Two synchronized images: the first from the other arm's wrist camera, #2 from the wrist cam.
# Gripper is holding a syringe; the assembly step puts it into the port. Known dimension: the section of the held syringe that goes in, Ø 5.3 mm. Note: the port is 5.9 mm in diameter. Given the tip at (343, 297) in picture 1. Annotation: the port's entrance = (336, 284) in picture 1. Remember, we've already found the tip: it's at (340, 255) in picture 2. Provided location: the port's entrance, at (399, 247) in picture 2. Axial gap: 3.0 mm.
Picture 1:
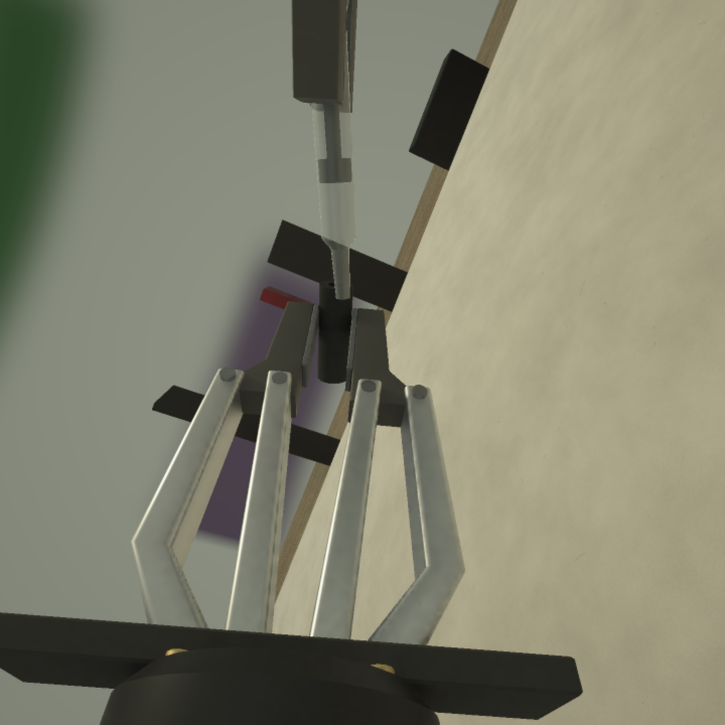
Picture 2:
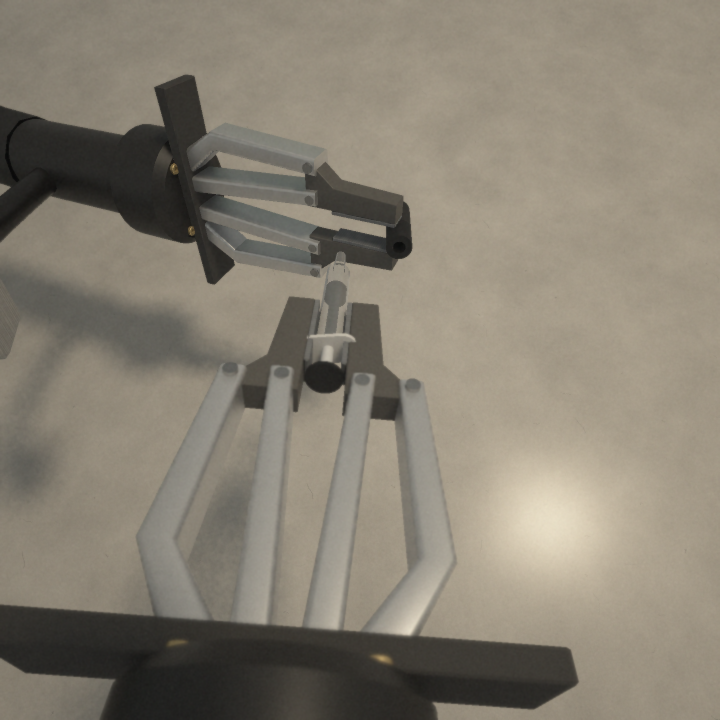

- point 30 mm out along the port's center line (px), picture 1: (339, 196)
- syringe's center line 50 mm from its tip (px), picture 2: (333, 313)
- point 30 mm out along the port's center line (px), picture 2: (400, 284)
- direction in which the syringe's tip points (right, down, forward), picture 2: [0.03, -0.61, 0.79]
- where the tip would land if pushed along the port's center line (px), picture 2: (341, 252)
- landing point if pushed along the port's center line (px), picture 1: (342, 307)
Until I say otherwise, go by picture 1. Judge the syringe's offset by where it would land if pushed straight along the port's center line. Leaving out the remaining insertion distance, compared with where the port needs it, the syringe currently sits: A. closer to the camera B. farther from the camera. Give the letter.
A
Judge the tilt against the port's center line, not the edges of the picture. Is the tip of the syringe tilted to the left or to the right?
The tip is tilted to the right.
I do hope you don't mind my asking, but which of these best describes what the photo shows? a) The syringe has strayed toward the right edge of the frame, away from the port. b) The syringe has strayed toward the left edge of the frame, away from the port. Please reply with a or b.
a
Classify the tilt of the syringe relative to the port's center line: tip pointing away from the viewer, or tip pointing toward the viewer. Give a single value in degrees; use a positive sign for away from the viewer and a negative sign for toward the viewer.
-1
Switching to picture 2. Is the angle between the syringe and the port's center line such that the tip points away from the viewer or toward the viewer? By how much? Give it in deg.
away, 6°
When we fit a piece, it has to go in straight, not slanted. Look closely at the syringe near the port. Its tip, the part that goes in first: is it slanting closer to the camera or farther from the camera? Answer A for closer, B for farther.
B
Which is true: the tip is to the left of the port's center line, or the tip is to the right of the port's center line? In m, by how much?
left, 0.0265 m
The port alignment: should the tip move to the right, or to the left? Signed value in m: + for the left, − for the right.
-0.0265
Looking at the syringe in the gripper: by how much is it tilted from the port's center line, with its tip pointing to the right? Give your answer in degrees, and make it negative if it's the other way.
-1
